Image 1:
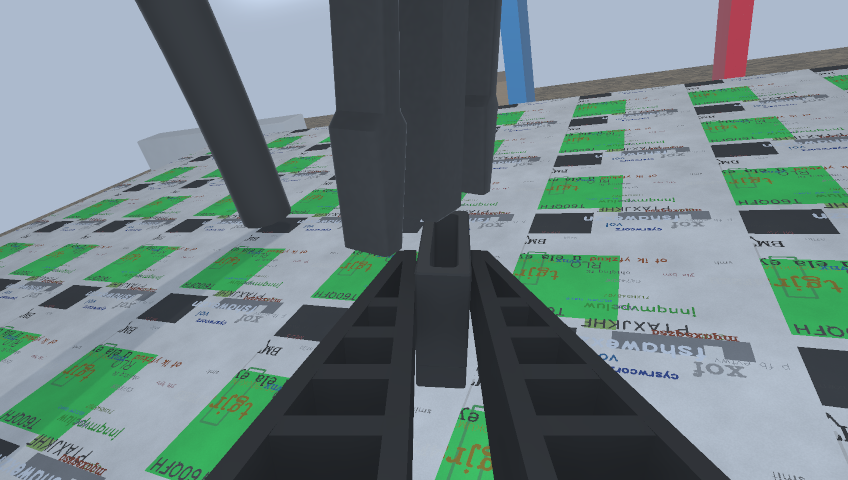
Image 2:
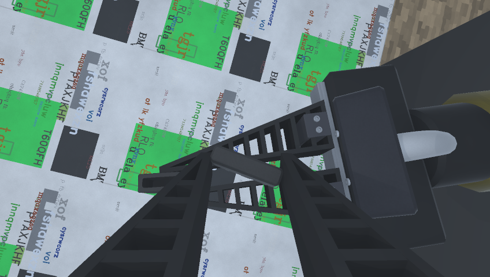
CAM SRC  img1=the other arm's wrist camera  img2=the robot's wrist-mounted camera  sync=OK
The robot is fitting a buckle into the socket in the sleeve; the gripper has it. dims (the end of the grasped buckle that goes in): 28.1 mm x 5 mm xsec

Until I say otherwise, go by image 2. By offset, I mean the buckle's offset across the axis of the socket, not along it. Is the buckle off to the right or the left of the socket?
It's off to the right.
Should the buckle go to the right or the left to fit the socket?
It should go to the left.
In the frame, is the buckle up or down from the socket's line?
It's up from the line in the frame.
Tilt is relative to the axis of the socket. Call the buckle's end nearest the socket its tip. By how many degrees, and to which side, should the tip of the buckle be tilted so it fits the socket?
5° to the left
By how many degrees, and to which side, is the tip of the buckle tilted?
5° to the right
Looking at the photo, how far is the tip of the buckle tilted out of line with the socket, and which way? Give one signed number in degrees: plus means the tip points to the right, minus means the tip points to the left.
5°
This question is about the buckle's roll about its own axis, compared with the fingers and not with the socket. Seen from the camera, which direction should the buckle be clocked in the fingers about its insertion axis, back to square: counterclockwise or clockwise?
counterclockwise
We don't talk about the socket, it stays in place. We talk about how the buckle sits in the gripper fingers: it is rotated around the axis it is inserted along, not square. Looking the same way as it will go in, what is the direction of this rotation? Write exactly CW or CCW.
CW
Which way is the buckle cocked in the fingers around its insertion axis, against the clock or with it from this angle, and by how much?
With the clock, 21°
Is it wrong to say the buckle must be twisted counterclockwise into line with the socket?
No
